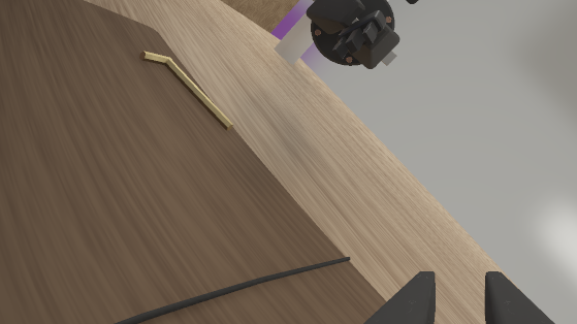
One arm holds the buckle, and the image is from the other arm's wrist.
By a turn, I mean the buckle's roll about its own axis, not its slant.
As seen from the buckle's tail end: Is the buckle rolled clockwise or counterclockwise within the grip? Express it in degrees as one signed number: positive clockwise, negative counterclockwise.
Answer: -16.4
